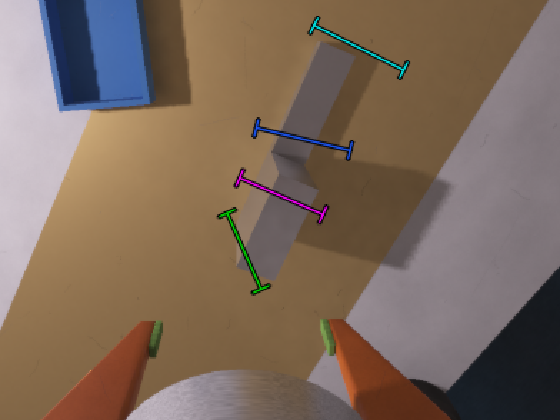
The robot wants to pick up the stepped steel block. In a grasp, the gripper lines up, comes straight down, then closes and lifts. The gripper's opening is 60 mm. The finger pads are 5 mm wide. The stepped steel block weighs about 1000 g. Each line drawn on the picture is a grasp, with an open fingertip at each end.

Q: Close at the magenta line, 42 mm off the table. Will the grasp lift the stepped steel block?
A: Yes
